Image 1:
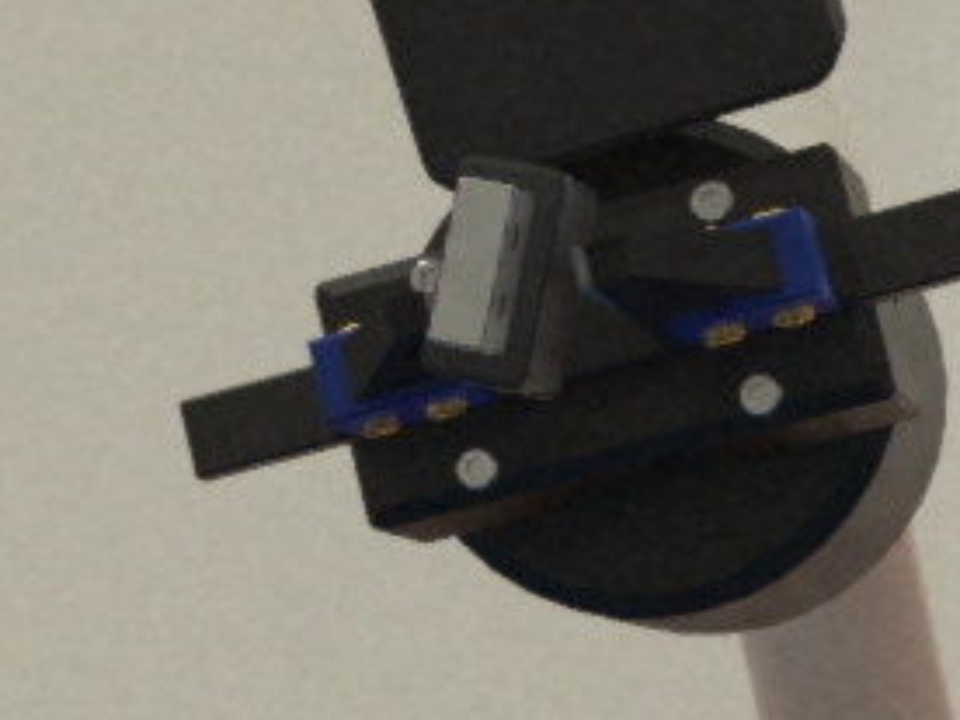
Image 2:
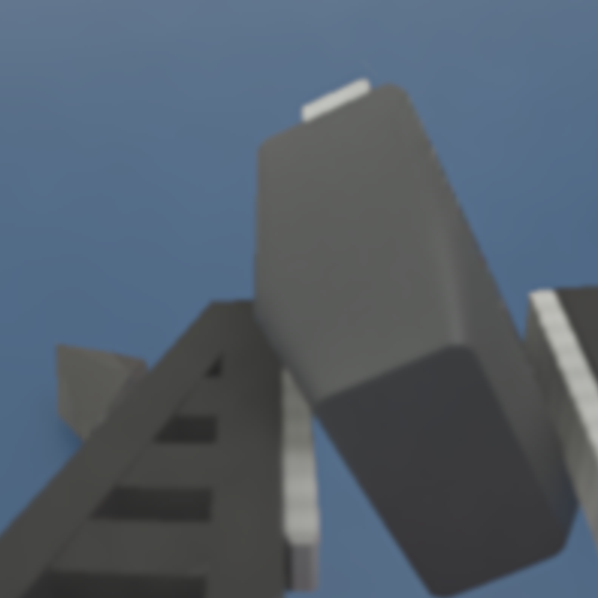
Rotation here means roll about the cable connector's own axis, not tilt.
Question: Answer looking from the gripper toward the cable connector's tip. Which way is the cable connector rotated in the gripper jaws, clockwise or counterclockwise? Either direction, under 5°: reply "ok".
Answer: counterclockwise
